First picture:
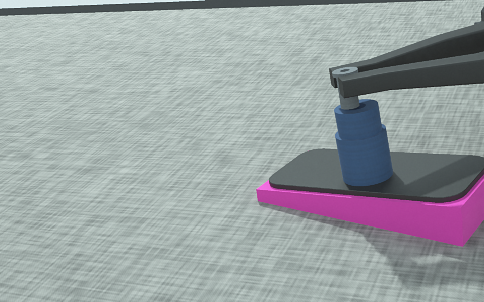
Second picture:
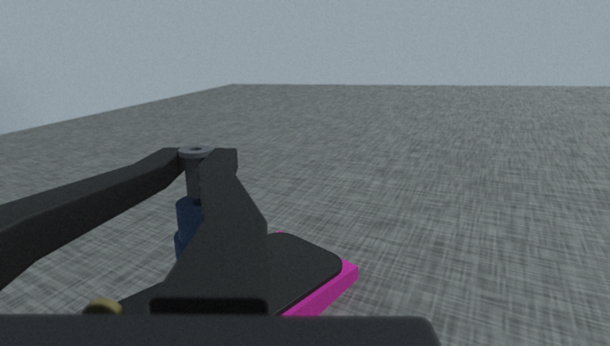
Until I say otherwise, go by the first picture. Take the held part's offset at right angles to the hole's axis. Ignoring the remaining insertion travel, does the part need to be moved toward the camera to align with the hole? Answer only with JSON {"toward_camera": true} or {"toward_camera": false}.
{"toward_camera": false}
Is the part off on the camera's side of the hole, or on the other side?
the camera's side
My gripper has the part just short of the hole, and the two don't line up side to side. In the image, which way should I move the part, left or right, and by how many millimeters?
Right, 3 mm
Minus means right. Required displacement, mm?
-3 mm
